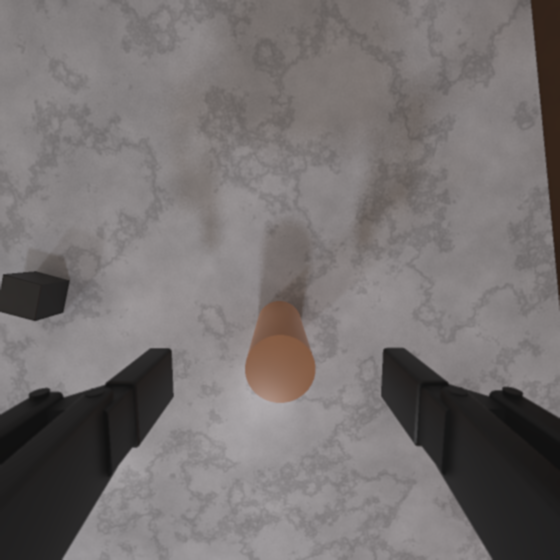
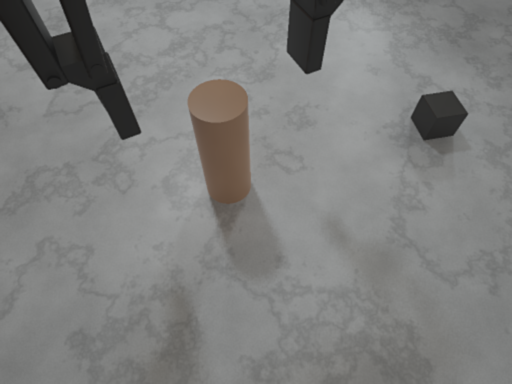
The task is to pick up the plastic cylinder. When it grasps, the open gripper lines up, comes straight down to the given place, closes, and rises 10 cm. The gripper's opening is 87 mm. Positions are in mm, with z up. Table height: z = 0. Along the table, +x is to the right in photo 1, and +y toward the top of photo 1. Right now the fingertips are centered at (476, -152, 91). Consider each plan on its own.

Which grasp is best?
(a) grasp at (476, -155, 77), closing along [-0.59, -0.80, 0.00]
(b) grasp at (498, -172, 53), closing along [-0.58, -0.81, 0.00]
(a)

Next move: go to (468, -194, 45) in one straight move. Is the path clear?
Yes.

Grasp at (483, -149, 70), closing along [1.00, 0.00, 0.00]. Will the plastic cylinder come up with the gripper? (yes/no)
yes
